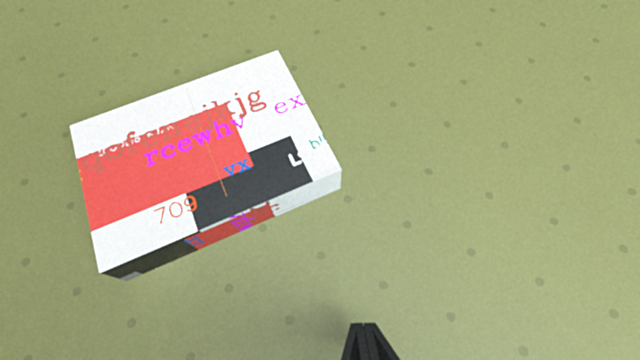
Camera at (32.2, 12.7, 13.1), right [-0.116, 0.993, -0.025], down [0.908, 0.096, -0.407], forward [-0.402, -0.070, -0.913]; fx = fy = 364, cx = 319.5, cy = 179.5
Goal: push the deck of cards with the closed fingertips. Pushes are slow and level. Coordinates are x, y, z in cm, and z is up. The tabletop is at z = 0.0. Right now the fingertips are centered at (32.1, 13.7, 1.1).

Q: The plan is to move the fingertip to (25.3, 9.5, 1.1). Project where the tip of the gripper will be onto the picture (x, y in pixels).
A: (264, 135)

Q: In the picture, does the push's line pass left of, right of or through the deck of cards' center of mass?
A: Right of it

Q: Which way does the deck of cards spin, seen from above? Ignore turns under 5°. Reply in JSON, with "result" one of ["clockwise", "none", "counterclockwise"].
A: {"result": "counterclockwise"}

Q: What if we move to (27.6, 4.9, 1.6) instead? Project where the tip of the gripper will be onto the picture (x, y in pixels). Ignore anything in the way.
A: (124, 173)
